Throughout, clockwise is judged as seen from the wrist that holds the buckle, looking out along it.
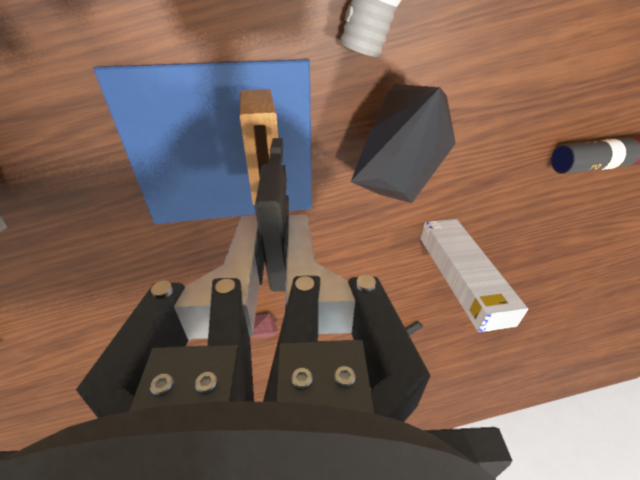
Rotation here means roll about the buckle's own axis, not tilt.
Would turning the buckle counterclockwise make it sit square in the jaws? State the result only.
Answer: No
